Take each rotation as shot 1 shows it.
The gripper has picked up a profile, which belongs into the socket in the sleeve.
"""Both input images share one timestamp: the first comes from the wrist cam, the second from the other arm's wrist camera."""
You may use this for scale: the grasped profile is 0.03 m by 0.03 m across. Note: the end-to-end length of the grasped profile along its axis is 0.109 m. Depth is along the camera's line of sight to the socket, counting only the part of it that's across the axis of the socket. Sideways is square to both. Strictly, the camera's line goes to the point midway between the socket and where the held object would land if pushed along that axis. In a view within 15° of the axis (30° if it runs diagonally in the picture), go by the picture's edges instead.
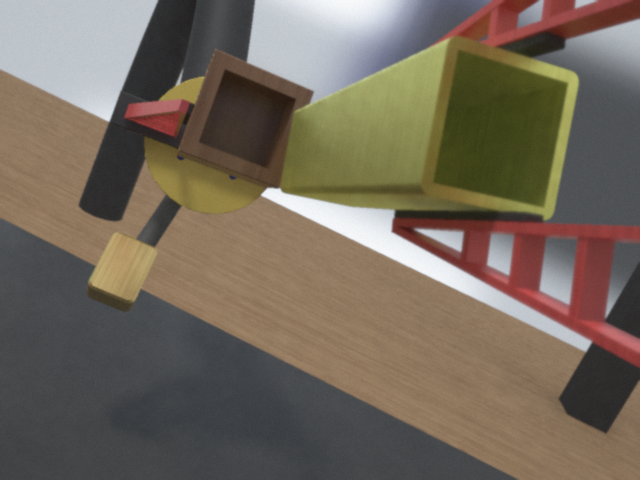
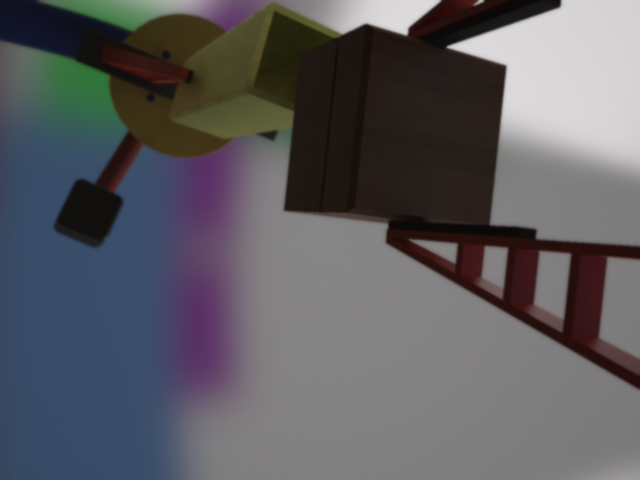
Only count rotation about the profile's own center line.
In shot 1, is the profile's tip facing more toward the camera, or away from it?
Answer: away
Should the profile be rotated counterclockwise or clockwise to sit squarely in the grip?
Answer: counterclockwise
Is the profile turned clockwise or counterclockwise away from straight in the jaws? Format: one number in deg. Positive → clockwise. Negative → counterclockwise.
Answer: 2.7
